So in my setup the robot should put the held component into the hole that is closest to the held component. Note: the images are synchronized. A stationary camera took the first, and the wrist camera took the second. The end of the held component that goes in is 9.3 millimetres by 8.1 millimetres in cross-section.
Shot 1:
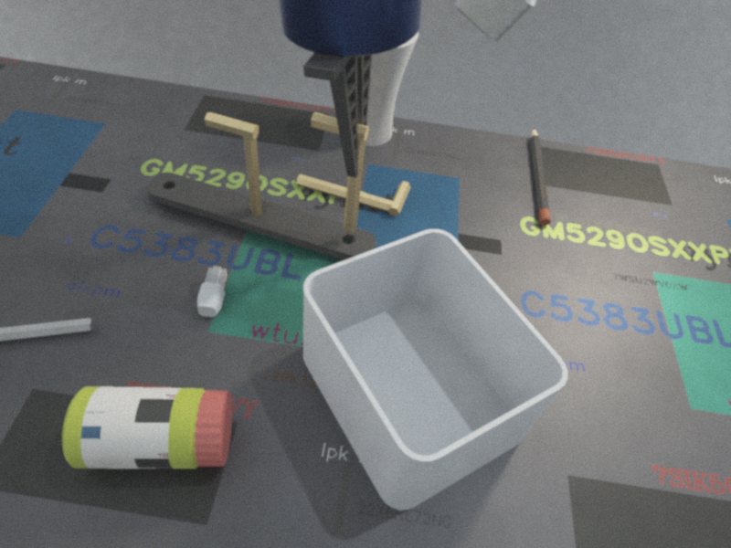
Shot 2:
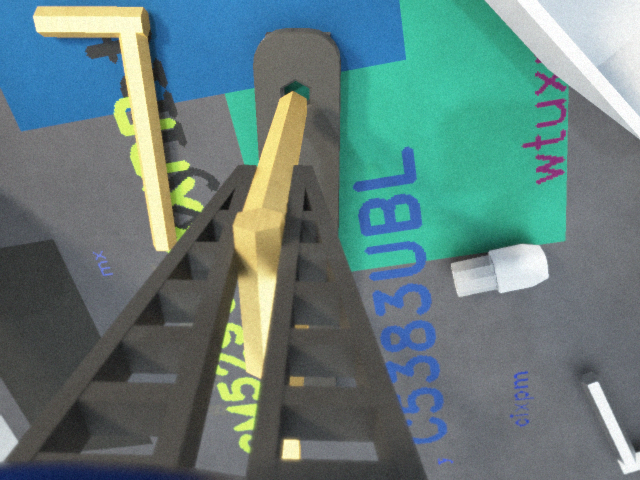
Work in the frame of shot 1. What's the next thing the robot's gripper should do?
It's lined up and straight, so slide it straight in.
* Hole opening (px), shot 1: [348, 238]
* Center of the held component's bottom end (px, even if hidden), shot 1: [349, 229]
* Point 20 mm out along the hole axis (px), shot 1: [350, 219]
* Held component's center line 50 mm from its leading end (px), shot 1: [355, 174]
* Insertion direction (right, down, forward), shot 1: [-0.09, 0.63, 0.77]
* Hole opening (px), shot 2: [296, 96]
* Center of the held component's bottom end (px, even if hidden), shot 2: [293, 105]
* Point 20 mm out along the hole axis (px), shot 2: [291, 116]
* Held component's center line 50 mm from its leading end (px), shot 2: [277, 170]
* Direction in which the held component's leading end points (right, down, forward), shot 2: [0.03, -0.49, 0.87]
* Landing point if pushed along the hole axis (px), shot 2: [296, 96]
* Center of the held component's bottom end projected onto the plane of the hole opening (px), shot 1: [348, 238]
